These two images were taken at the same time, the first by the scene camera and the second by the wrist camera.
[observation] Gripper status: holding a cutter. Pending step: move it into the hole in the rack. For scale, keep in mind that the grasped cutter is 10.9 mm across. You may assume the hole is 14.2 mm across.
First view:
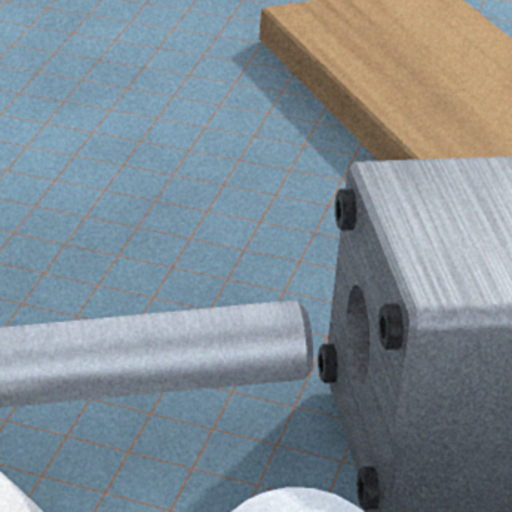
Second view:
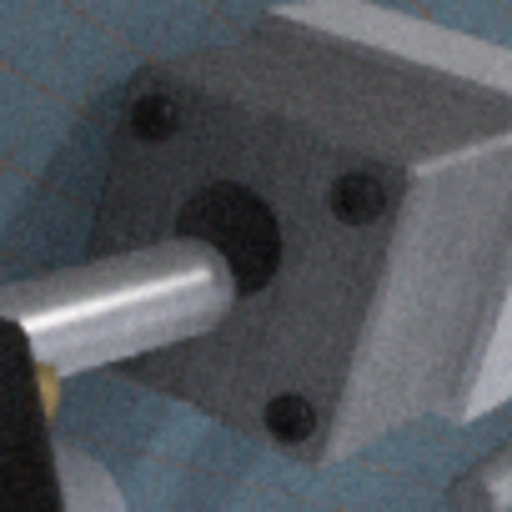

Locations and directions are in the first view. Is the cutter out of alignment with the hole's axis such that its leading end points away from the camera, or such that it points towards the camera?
Towards
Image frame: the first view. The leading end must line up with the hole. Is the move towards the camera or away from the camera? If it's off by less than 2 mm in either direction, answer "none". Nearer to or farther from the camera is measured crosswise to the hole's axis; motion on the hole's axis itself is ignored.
Away
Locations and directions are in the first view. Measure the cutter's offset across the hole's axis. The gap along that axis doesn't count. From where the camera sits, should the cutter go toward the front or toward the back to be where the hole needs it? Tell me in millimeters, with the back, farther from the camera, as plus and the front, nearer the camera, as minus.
+4 mm
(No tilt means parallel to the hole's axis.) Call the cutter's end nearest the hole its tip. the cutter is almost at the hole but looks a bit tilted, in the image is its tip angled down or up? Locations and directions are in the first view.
its tip is angled up.
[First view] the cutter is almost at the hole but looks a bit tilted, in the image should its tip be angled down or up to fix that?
its tip should be angled down.
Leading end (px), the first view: [307, 339]
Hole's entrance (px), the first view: [357, 336]
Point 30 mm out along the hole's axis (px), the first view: [139, 343]
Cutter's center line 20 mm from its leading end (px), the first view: [159, 352]
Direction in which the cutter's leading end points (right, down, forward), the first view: [0.99, -0.09, -0.04]
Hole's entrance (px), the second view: [227, 240]
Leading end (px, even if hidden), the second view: [199, 283]
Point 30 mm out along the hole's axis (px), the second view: [72, 295]
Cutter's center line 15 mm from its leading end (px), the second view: [114, 308]
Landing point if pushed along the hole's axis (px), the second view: [235, 269]
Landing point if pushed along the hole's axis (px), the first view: [363, 337]
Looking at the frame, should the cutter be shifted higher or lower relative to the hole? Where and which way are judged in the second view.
Higher
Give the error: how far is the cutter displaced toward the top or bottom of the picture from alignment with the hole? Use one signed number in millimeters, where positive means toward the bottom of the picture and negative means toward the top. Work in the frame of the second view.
+4 mm
